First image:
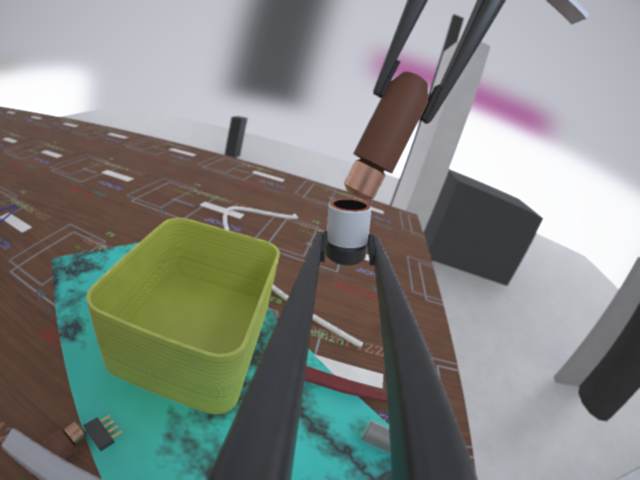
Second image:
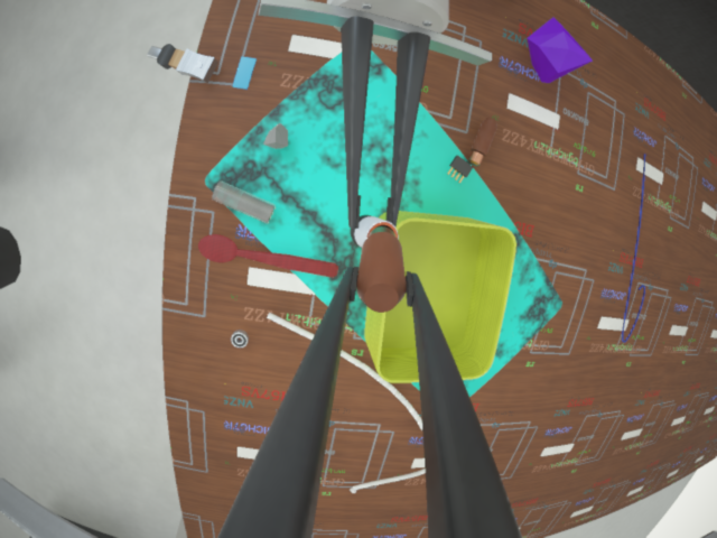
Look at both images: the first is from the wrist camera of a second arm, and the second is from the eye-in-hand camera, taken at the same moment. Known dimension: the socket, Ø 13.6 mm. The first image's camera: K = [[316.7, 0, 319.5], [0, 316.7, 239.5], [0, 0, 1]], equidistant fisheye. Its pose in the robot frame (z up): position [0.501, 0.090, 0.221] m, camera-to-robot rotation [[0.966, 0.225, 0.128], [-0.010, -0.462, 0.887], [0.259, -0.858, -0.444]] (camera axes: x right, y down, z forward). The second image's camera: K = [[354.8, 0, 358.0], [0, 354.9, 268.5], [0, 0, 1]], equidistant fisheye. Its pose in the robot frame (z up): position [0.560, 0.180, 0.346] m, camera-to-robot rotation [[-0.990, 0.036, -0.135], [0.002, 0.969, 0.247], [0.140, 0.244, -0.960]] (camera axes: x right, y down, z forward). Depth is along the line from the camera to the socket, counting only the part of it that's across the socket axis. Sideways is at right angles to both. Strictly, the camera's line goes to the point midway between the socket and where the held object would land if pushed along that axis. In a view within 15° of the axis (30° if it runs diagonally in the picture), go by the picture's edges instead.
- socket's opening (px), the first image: (350, 204)
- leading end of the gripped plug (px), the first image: (356, 195)
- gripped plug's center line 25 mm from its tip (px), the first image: (385, 139)
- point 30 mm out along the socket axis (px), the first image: (355, 129)
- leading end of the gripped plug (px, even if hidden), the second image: (382, 238)
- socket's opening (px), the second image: (382, 238)
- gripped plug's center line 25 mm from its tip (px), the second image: (381, 261)
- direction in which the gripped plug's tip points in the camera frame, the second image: [0.07, -0.44, 0.89]
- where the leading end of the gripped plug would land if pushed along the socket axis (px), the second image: (378, 236)
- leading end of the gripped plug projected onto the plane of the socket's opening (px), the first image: (355, 205)
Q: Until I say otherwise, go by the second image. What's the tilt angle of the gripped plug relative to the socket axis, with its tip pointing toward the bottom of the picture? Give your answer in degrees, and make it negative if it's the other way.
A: -19
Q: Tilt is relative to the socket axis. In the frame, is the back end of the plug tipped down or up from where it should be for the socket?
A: down
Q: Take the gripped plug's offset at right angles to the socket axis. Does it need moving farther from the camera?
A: Yes.
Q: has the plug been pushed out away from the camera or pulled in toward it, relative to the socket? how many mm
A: pulled in toward the camera, 2.4 mm
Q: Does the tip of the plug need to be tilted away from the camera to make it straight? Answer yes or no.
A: no
